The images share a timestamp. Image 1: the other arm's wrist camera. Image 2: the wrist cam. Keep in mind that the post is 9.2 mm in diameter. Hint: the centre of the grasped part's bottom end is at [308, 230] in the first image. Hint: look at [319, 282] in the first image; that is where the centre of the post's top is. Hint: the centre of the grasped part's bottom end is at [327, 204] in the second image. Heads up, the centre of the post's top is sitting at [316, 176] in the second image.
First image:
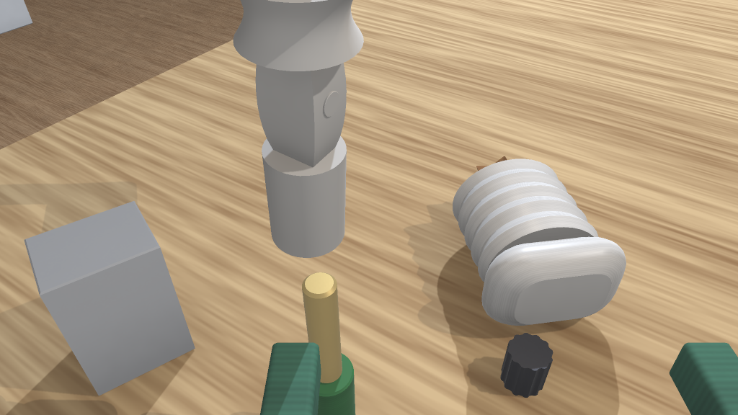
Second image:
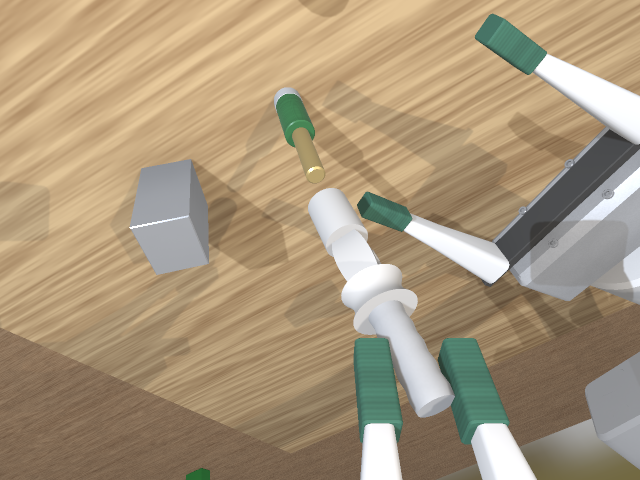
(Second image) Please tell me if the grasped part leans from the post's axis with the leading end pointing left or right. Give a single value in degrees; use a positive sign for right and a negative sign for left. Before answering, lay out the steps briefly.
Leading end at [327, 204]
50 mm back along its center line: [374, 291]
If it were straight, that would be at [361, 294]
The difference has a component of 13.1 px right
At about 2.99 px/mm, that's 13.1 / 2.99 = 4.4 mm
Its rear end leans asin(4.4 / 50) = 5° that way, so its leading end points left
Final answer: -5
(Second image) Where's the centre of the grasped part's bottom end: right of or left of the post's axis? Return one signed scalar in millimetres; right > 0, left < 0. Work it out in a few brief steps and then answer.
Leading end at [327, 204], post at [316, 176]
Gap along the axis ≈ 19.4 mm
Pushed straight on, it lands at [317, 179]
Its miss has a component of 0.0 px right
Scale that way ≈ 2.18 px/mm
Offset = 0.0 / 2.18 = 0.0 mm
Final answer: 0.0
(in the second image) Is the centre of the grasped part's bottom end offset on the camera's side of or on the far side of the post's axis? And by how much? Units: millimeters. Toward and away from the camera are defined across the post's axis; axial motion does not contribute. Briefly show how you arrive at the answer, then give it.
The second image: leading end at [327, 204], post at [316, 176]
The first image: leading end at [308, 230], post at [319, 282]
Let g be the gap along the axis, d the offset away from the second image's camera, and s the offset to the right in the second image
s ≈ 0.0 mm
In the second image it looks 12.8 mm out along the axis: 0.58 g + 0.81 d = 12.8
In the first image it looks 12.3 mm out along the axis: 0.68 g - 0.46 d - 0.57 s = 12.3
Solving: g = 19.4 mm, d = 1.9 mm
Final answer: 1.9 mm to the far side
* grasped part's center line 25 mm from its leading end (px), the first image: [304, 145]
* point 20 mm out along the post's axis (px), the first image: [314, 225]
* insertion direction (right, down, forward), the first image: [0.00, 0.77, 0.64]
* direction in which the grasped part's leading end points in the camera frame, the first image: [-0.05, 0.72, 0.69]
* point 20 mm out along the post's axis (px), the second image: [326, 202]
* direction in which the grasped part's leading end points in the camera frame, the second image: [-0.30, -0.65, 0.70]
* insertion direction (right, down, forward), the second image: [-0.22, -0.67, 0.71]
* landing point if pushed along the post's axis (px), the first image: [314, 286]
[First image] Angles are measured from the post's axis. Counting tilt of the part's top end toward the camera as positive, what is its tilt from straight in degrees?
5°
